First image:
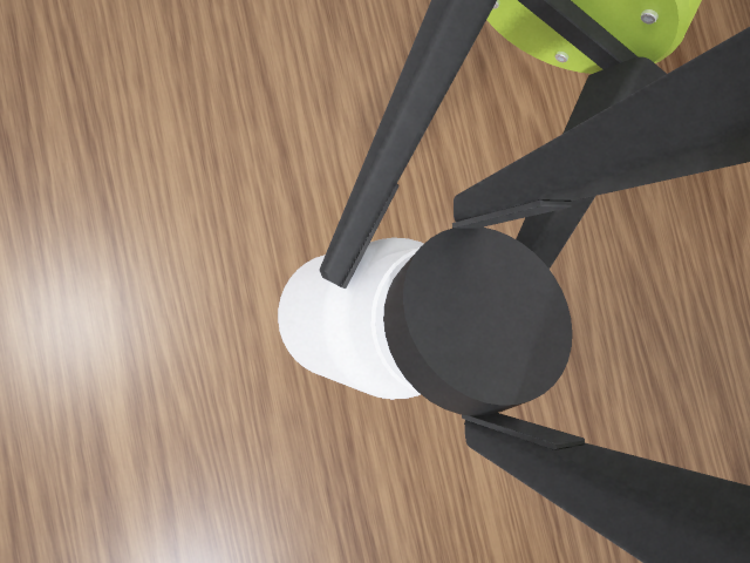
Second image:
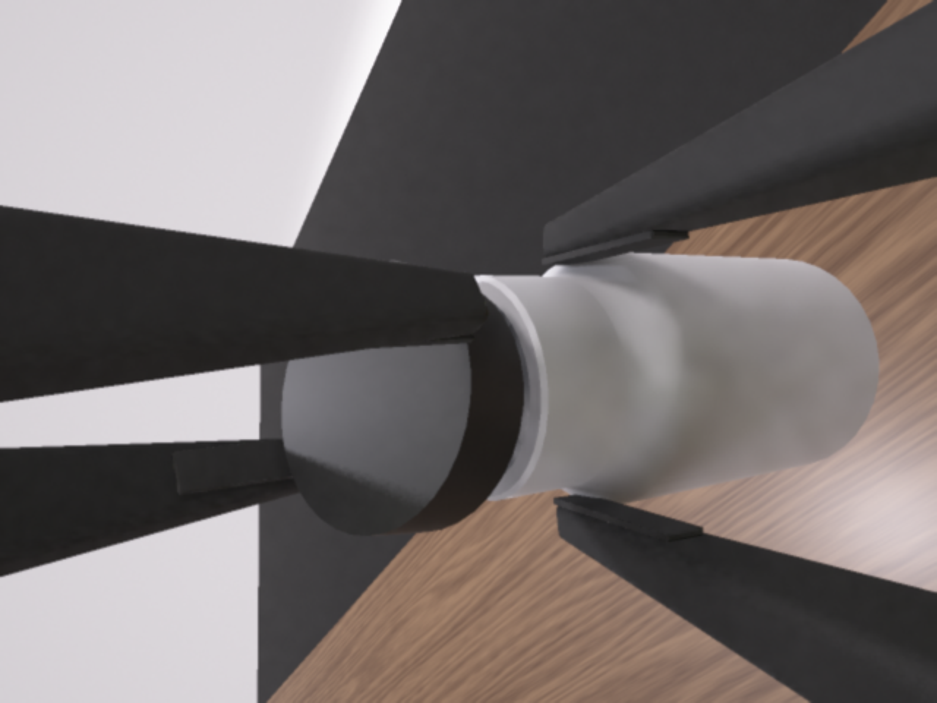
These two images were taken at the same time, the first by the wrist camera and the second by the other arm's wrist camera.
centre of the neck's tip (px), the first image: (442, 319)
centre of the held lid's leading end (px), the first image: (465, 328)
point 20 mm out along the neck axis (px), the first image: (480, 321)
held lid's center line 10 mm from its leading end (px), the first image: (483, 315)
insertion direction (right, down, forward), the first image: [-0.37, 0.04, 0.93]
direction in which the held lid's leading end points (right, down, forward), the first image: [-0.32, 0.39, 0.86]
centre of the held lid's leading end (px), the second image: (421, 402)
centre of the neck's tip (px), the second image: (474, 388)
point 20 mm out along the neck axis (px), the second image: (378, 396)
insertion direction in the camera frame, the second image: [0.84, -0.04, 0.53]
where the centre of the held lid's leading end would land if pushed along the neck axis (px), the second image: (470, 397)
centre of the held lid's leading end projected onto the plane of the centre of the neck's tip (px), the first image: (445, 326)
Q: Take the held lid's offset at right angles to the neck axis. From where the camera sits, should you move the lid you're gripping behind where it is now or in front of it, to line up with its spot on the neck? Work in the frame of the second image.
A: In front
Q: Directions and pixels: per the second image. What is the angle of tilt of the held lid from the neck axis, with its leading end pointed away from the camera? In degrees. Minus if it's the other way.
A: 18.4
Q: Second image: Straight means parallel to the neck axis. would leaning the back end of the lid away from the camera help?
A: yes
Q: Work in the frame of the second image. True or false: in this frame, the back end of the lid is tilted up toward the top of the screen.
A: True
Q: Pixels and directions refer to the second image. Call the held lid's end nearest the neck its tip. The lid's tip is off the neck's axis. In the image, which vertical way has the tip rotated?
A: Down
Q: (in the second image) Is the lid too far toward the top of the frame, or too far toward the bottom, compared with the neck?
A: Too far toward the bottom
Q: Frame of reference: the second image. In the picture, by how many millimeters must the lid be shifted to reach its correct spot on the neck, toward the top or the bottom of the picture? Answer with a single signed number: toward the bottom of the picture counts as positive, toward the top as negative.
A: -1.7 mm
